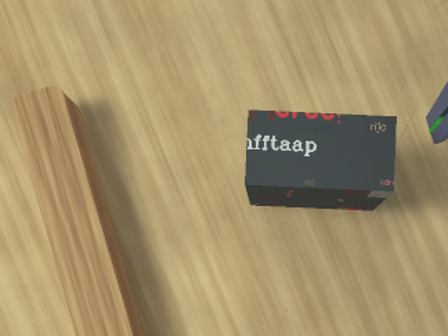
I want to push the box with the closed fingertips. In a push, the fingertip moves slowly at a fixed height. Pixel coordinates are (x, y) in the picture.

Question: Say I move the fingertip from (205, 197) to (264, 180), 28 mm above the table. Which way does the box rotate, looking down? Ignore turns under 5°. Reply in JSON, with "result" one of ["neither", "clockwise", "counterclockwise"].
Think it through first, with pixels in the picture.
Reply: In the picture, it goes mostly right.
The center of mass is at (316, 165).
The push's line passes through the center of mass.
Pushing right, through the center of mass, slides it with almost no turn.
Answer: {"result": "neither"}
